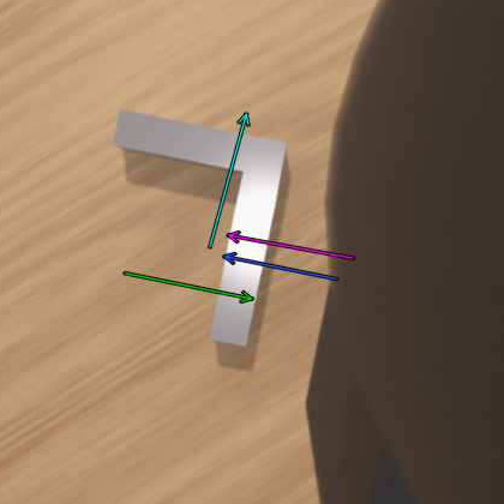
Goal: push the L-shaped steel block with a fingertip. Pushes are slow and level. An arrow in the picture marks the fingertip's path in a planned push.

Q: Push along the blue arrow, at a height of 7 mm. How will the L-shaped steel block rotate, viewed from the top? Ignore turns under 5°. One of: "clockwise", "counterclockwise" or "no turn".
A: clockwise
